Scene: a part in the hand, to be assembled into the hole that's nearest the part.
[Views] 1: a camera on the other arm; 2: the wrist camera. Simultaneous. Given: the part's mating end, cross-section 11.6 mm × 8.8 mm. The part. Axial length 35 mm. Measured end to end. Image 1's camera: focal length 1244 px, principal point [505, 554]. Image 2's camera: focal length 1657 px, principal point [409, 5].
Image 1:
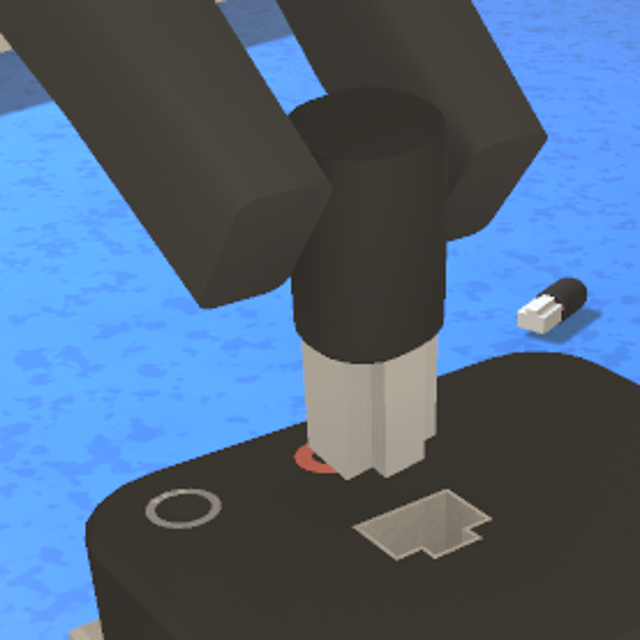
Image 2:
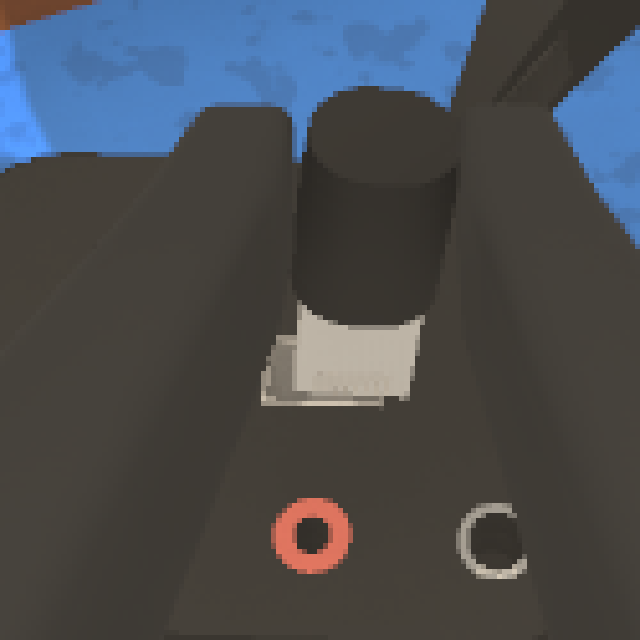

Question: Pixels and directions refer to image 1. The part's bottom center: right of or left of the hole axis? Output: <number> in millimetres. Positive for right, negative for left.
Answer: -5.2
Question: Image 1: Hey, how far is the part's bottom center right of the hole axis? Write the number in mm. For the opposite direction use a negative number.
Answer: -5.2
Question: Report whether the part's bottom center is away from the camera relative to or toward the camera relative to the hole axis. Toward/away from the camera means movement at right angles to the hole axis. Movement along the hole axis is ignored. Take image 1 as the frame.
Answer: Away
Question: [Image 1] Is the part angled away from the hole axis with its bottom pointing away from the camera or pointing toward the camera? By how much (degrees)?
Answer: Away, 11.2 degrees
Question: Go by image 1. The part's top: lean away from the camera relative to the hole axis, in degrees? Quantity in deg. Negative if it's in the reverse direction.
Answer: -11.2
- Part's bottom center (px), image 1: [372, 442]
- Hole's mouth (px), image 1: [422, 523]
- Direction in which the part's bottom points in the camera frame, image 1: [-0.06, 0.70, 0.71]
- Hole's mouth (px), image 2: [324, 372]
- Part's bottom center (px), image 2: [350, 369]
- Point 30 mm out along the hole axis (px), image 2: [311, 230]
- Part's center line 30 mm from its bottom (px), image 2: [379, 175]
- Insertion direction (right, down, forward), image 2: [0.00, 0.63, 0.78]
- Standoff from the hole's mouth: 9.3 mm
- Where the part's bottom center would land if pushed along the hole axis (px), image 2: [353, 408]
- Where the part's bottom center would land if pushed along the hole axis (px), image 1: [374, 517]
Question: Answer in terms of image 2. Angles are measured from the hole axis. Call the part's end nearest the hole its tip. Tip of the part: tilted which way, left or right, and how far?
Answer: 7.1° to the left
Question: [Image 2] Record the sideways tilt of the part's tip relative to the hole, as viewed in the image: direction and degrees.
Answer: Left, 7.1°
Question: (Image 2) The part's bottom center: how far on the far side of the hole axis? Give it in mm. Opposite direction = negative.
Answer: -4.6
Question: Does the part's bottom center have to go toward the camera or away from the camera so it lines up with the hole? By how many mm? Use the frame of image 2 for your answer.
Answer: Away, 4.6 mm
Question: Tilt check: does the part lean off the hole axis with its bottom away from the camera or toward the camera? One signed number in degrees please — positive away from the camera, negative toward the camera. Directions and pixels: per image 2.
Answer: -8.7
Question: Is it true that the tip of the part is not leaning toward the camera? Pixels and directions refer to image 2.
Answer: No
